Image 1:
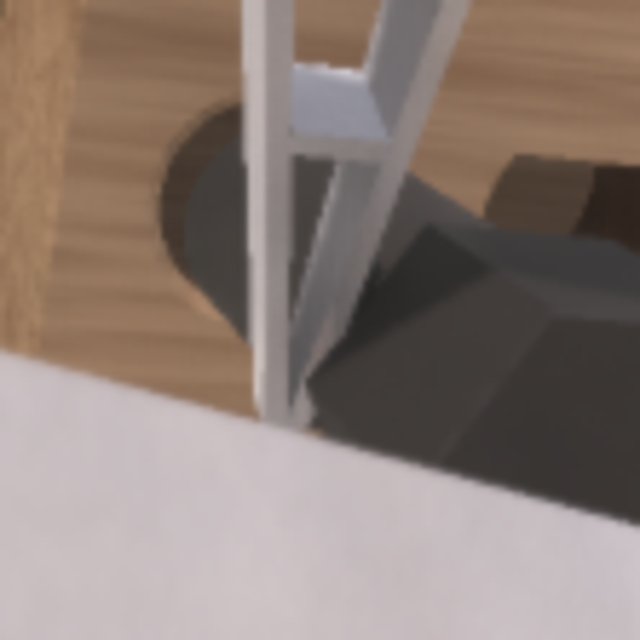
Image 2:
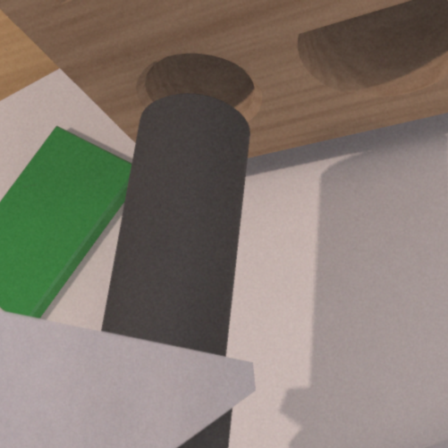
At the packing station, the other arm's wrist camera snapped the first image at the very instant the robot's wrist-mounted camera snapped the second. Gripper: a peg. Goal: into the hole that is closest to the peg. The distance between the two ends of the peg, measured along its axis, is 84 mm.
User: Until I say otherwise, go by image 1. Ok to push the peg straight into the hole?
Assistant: Yes. It's lined up and straight, so push it straight in.
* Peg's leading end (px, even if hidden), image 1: (289, 225)
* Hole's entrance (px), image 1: (269, 209)
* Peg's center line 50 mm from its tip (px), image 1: (453, 363)
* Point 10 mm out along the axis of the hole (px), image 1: (296, 231)
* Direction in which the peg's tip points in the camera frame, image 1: [-0.30, -0.23, 0.93]
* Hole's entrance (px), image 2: (198, 95)
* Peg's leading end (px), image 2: (195, 125)
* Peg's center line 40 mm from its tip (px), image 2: (168, 307)
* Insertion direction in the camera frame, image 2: [0.12, -0.87, 0.47]
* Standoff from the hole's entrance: 7 mm
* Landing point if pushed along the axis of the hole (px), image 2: (199, 95)
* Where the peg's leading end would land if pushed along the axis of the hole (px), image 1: (270, 209)
